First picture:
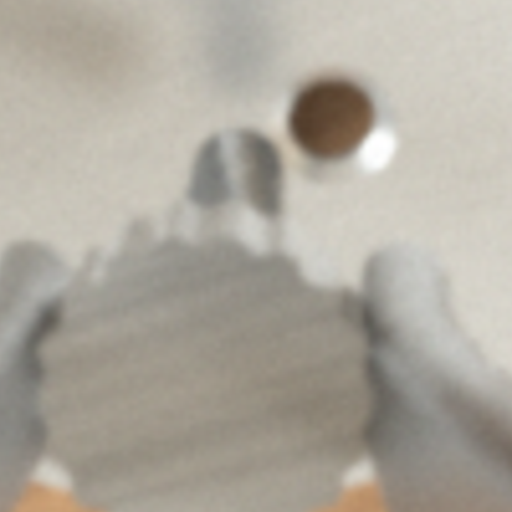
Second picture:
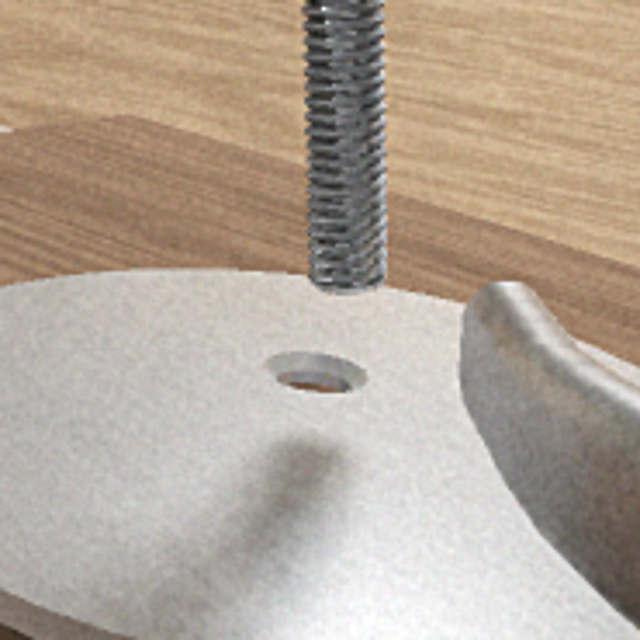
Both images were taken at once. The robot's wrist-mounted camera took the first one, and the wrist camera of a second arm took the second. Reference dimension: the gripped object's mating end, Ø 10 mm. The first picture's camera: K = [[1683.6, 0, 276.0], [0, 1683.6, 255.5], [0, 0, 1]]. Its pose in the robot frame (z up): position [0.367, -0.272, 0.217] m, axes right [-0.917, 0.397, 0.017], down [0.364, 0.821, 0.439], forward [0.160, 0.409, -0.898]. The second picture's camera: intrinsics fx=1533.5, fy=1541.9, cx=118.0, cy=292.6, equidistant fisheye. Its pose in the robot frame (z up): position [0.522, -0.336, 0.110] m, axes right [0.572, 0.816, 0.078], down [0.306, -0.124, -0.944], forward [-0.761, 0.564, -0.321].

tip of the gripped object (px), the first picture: (239, 171)
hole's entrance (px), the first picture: (332, 126)
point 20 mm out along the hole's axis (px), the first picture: (342, 198)
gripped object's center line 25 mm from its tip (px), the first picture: (228, 240)
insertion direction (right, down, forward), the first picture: [-0.02, -0.44, 0.90]
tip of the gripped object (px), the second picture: (347, 281)
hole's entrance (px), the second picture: (315, 371)
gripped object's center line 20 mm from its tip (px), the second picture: (345, 122)
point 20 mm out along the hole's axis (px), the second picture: (333, 225)
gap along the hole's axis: 16.2 mm
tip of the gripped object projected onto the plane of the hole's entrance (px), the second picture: (331, 403)
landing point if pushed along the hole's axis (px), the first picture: (239, 115)
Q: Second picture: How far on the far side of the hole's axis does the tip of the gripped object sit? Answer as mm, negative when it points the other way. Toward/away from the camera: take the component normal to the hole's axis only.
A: -10.4
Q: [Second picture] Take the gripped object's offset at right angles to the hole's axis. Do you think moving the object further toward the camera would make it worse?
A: Yes
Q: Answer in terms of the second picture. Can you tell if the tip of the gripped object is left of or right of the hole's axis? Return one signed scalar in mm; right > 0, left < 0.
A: 2.6
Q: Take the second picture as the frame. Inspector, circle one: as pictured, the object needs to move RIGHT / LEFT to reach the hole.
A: Left
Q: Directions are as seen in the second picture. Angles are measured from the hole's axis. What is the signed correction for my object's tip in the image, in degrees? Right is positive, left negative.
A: -7.4°
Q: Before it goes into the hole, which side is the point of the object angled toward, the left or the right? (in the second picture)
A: It's angled toward the right.
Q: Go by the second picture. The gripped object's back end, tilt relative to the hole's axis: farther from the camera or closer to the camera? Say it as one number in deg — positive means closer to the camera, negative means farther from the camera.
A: 5.1
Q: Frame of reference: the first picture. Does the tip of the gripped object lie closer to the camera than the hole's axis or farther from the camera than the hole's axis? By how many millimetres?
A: 2.1 mm closer
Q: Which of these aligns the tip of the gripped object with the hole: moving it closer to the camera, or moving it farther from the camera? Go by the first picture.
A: farther
